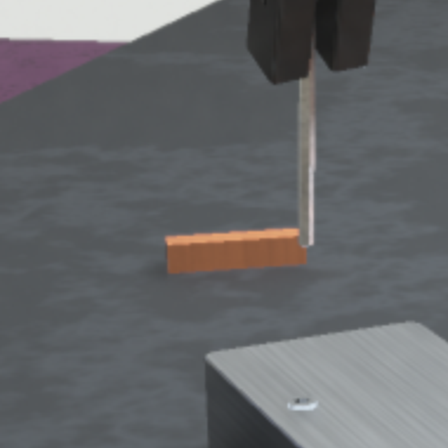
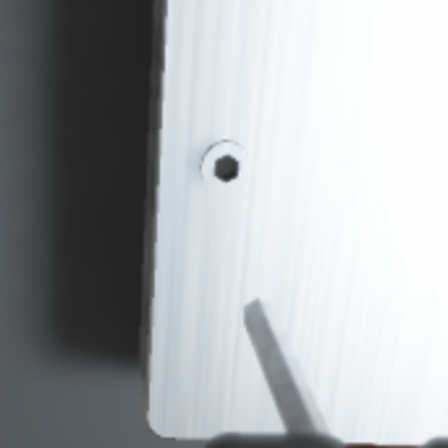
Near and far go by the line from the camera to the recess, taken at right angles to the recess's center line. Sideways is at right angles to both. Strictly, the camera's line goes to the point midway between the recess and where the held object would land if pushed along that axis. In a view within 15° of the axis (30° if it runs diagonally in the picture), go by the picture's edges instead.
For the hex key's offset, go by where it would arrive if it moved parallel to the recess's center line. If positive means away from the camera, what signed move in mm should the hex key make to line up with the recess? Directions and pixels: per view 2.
-5 mm

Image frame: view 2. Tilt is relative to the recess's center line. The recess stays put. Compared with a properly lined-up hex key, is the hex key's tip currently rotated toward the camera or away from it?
The tip is rotated 2.4° toward the camera.

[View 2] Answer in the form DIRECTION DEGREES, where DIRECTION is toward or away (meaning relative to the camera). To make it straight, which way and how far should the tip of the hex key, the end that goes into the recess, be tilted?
away 2.4

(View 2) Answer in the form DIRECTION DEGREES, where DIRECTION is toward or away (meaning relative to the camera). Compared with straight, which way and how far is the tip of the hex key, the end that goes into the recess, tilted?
toward 2.4

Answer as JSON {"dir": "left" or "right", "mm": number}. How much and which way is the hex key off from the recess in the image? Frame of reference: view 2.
{"dir": "left", "mm": 3}

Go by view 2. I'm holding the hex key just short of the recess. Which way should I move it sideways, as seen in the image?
Right.
